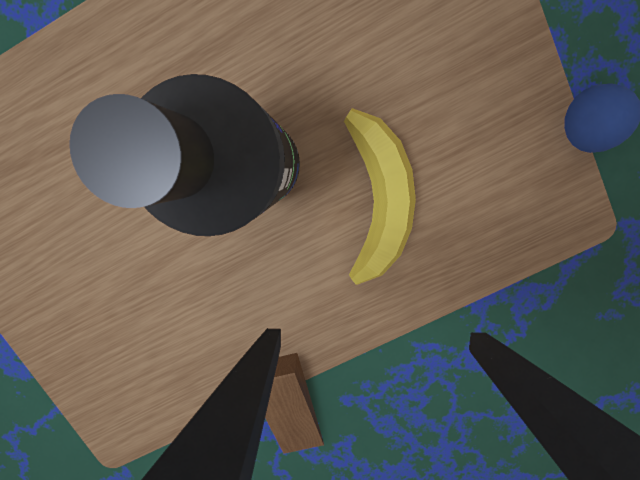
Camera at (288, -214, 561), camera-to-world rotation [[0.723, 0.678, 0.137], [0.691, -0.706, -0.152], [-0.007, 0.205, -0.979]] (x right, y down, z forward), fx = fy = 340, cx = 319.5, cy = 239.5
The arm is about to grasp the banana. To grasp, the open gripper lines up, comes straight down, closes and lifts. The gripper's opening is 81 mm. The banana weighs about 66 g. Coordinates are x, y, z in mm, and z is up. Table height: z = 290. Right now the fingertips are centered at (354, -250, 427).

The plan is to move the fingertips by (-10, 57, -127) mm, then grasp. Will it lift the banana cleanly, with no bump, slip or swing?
Yes

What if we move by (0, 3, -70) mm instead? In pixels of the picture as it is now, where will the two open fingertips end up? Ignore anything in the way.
(297, 280) and (426, 282)

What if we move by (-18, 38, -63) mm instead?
(314, 222) and (453, 225)
